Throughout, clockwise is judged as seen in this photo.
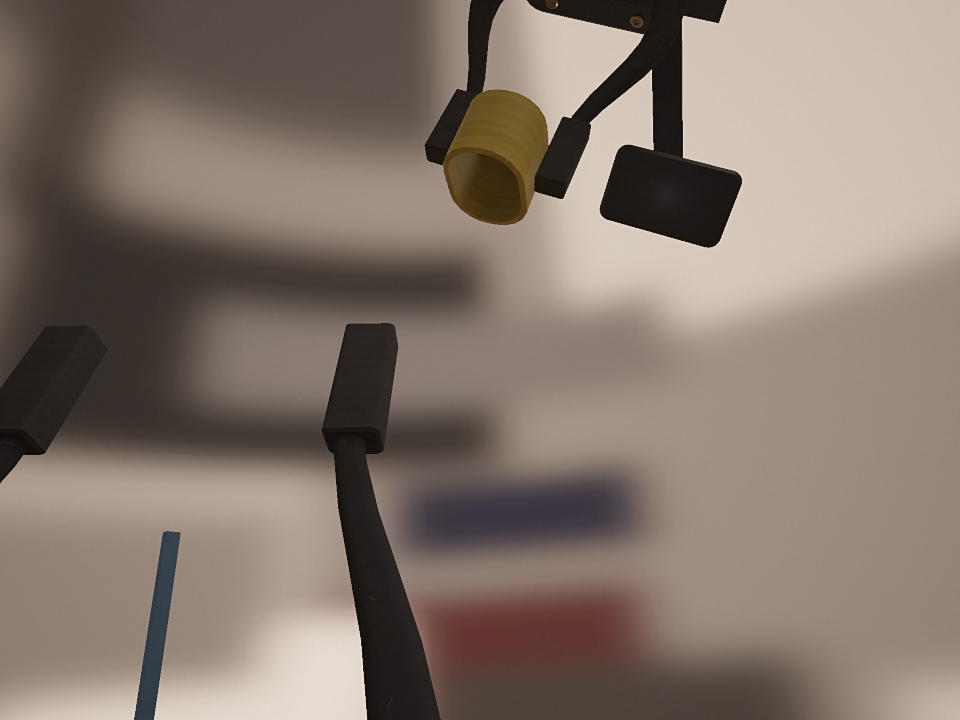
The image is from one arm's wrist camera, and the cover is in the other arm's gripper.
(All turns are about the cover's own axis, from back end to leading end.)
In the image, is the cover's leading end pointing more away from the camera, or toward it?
toward
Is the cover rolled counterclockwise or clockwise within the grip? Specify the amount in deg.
counterclockwise, 7.1°
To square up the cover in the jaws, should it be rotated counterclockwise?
no
